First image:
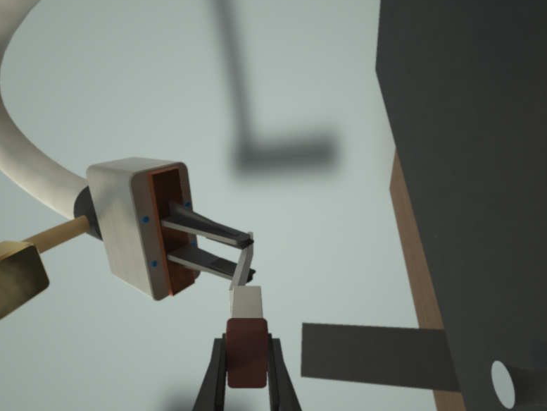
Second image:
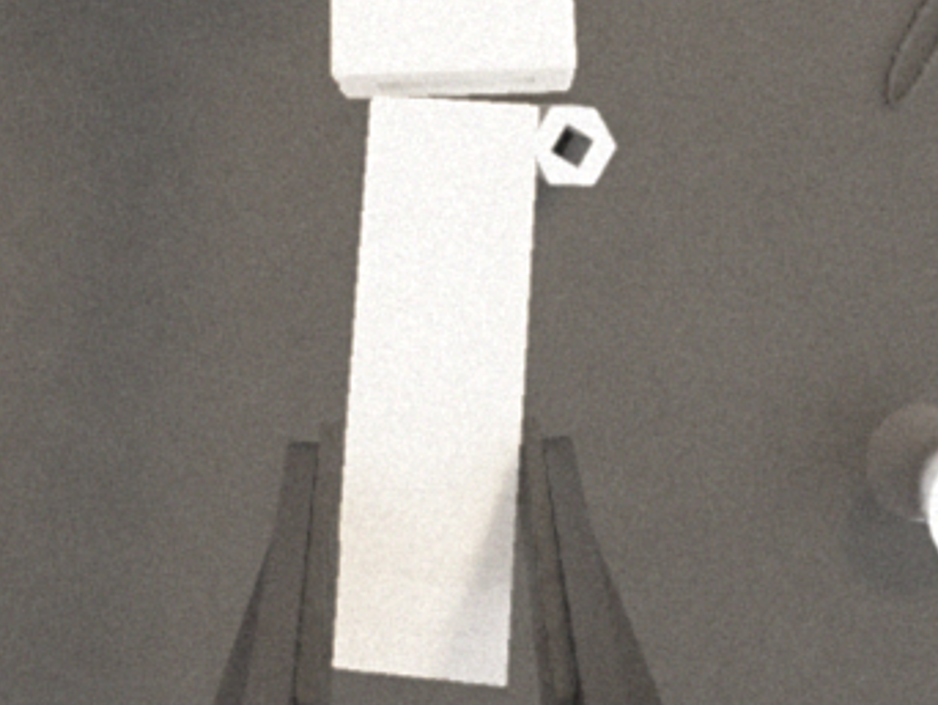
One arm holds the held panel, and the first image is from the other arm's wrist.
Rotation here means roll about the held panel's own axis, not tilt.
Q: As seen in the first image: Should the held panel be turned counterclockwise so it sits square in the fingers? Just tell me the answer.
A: Yes
